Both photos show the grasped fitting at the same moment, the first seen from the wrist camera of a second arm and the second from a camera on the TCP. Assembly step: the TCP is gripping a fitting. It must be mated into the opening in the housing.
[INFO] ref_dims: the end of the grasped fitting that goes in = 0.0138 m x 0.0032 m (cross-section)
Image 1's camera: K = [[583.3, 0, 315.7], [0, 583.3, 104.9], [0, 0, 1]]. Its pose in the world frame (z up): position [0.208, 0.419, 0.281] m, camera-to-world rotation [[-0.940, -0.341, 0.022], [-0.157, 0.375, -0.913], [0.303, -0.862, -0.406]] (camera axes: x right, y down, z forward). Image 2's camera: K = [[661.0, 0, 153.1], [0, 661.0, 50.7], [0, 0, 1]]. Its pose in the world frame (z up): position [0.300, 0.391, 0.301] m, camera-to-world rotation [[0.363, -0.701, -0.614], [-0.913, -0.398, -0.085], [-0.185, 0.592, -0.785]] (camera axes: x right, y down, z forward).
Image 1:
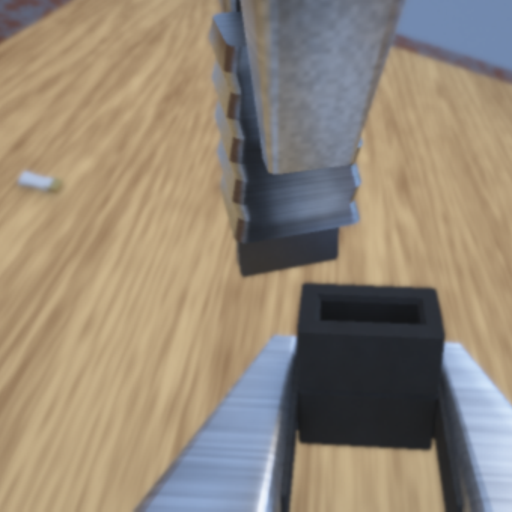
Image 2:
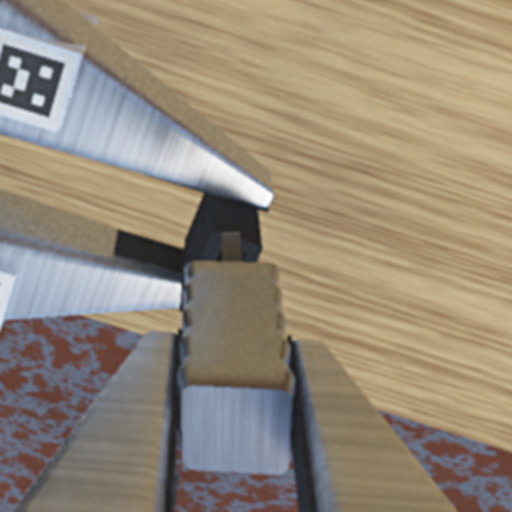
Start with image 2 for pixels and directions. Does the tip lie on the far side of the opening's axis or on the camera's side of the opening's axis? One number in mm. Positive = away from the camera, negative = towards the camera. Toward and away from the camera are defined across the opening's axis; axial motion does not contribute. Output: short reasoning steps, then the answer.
Image 2: tip at [230, 263], opening at [219, 280]
Image 1: tip at [287, 261], opening at [369, 308]
Let g be the gap along the axis, d the offset away from image 2's camera, and s the offset to the right in image 2
s ≈ 2.0 mm
In image 2 it looks -2.9 mm out along the axis: 0.63 g + 0.78 d - 0.01 s = -2.9
In image 1 it looks -11.6 mm across the axis (right is positive): 0.91 d - 0.42 s = -11.6
Solving: g = 10.1 mm, d = -11.8 mm
Answer: -11.8
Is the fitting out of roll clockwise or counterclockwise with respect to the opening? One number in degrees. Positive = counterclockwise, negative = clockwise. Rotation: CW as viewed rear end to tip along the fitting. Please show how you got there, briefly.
Across its tip, its midline runs from [221, 262] to [238, 263]
Matched to the opening, that would run from [222, 260] to [238, 265]
So it's rolled about 20° counterclockwise
Answer: 20
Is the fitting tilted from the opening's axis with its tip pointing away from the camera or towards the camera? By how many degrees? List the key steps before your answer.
If it were straight, the fitting would be seen about 38° from end-on
It's seen about 38° from end-on
Its rear end leans 38 - 38 = 0°
Answer: 0 degrees
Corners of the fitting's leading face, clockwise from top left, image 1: [239, 263], [329, 247], [336, 260], [243, 277]
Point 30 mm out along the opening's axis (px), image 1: [379, 126]
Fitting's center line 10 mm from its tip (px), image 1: [286, 200]
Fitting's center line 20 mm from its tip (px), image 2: [233, 349]
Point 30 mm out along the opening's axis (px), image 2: [221, 408]
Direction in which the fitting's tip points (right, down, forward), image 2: [0.09, -0.34, 0.93]
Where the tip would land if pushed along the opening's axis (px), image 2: [229, 229]
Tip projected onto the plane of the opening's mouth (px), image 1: [289, 317]
